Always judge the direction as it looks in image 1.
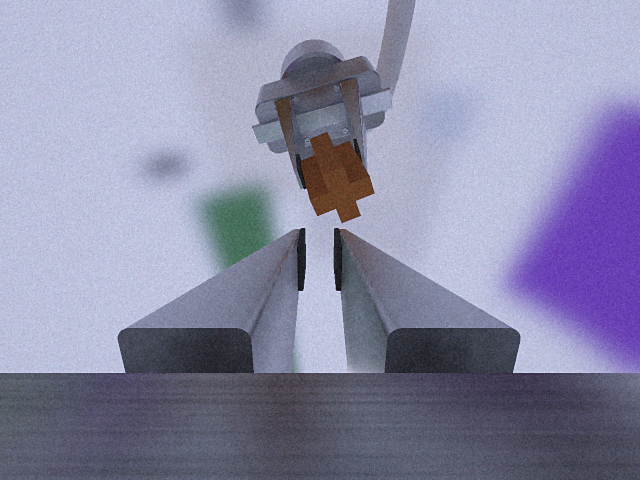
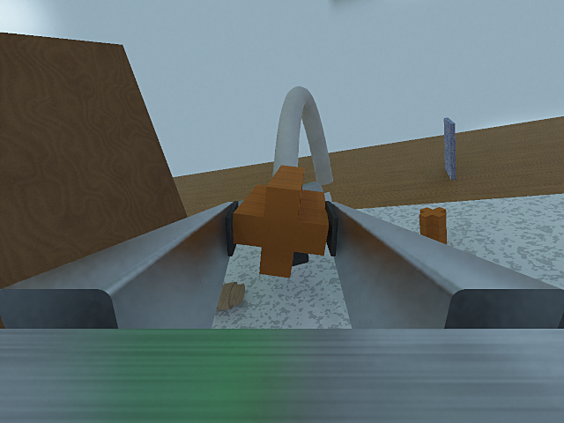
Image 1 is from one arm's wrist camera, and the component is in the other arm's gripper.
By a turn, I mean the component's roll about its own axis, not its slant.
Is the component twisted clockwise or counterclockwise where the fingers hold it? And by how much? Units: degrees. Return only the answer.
counterclockwise, 6°
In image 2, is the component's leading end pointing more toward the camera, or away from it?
away
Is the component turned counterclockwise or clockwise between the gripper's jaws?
counterclockwise
